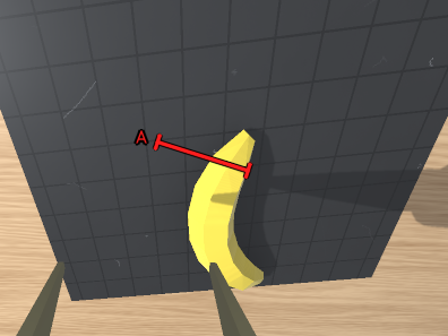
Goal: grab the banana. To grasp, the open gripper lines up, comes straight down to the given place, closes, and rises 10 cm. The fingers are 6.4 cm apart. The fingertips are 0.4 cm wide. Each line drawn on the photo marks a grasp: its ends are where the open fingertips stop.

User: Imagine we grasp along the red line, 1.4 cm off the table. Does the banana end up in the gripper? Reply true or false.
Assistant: false
